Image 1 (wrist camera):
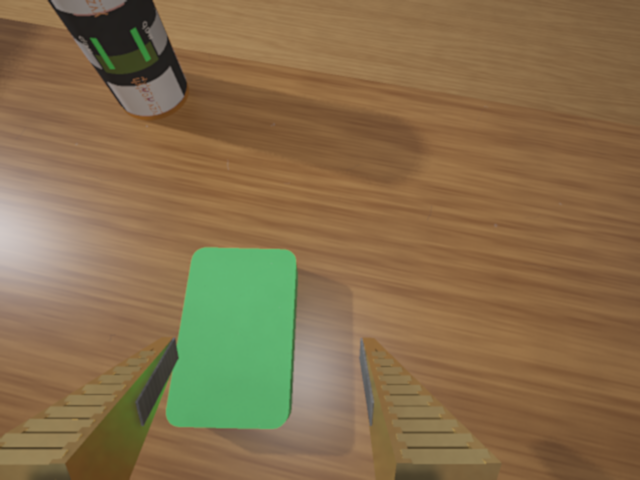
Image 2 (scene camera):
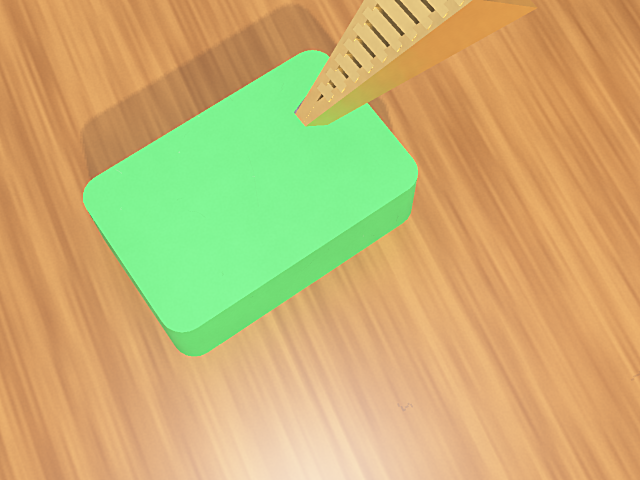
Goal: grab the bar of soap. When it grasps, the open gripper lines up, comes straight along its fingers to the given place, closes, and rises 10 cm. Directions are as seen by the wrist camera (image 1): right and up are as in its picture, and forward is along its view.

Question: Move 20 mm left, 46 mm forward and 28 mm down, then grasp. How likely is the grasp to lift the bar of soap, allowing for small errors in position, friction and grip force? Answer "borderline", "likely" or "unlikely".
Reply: borderline

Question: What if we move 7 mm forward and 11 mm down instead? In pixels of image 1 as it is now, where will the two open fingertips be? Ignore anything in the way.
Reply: (184, 369) and (357, 369)

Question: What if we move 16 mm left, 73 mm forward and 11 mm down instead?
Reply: (201, 327) and (318, 327)

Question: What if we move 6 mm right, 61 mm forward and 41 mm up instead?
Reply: (232, 238) and (357, 239)

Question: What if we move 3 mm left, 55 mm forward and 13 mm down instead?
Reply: (212, 340) and (341, 340)
